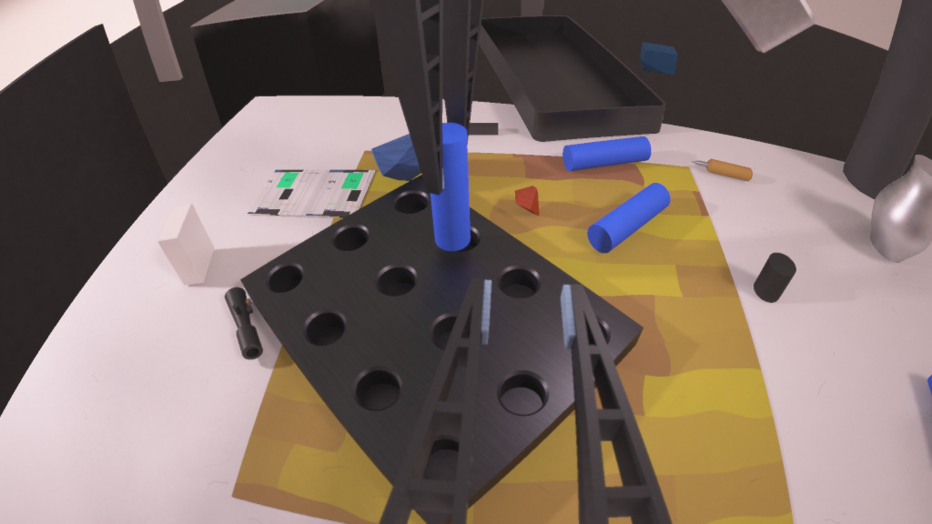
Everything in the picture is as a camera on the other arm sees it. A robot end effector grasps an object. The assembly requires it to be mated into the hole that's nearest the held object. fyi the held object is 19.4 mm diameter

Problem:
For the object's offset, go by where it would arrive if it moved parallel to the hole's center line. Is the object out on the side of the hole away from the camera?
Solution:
No

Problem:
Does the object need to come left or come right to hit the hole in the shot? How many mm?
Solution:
Right, 4.3 mm

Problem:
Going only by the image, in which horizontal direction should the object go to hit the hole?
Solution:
Rightward

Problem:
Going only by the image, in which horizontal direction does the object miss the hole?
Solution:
Leftward
